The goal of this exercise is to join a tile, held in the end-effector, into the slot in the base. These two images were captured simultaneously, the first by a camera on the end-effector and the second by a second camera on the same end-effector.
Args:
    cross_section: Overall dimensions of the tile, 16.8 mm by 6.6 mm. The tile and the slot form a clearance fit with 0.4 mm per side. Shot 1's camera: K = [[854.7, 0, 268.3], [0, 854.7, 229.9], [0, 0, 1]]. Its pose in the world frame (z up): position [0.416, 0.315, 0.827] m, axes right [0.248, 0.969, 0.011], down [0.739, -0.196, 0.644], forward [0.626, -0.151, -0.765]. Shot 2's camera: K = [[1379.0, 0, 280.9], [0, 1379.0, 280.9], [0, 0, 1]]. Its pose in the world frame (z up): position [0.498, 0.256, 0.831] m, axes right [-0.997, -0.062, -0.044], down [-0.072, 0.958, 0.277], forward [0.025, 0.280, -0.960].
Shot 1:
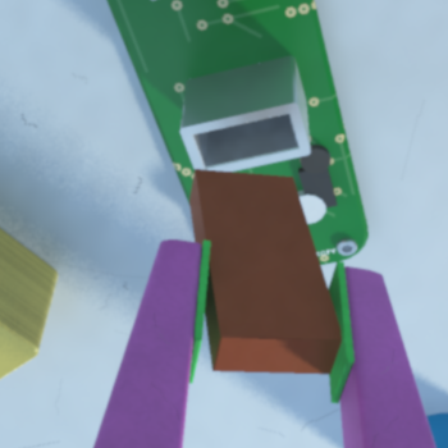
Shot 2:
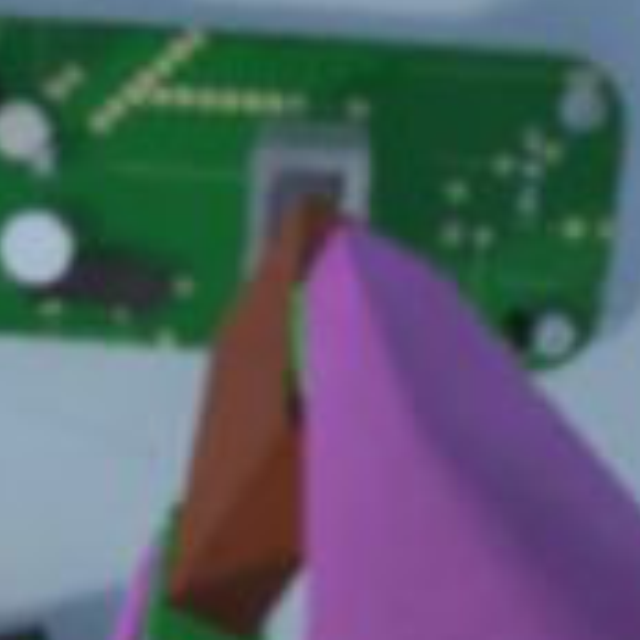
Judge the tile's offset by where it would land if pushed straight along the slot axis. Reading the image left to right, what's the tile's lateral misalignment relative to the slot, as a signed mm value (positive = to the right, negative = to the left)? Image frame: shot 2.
-1 mm

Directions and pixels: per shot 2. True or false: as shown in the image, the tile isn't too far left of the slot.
False

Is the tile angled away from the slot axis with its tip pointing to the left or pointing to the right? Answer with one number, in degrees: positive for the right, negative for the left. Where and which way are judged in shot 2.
0

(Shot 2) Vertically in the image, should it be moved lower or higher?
Lower

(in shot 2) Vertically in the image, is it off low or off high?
High

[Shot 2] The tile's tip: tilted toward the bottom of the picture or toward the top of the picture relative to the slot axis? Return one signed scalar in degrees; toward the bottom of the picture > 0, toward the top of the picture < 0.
-8

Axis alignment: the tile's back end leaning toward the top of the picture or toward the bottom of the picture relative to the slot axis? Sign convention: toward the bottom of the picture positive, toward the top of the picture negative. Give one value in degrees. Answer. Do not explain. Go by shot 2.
8

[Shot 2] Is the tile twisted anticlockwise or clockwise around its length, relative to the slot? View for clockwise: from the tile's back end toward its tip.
clockwise

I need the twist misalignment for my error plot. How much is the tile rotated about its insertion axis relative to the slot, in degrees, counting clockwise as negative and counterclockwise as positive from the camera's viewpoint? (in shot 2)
-26°
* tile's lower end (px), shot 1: [241, 188]
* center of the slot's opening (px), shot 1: [245, 141]
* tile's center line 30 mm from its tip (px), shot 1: [267, 307]
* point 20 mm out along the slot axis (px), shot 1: [244, 211]
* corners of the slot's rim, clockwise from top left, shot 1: [193, 135], [288, 114], [298, 147], [205, 168]
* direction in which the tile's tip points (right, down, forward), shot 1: [-0.15, -0.60, 0.78]
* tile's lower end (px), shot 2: [290, 280]
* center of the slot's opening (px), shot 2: [304, 257]
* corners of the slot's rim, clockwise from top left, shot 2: [272, 167], [348, 172], [335, 343], [262, 338]
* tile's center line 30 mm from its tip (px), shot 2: [273, 457]
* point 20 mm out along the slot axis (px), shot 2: [297, 318]
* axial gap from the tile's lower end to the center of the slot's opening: 12 mm
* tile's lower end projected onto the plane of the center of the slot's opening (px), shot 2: [294, 246]
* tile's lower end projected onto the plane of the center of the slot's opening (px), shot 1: [242, 147]

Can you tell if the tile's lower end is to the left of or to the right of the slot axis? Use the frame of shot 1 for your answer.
left

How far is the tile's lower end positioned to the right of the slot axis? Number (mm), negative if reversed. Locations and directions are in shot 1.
-1
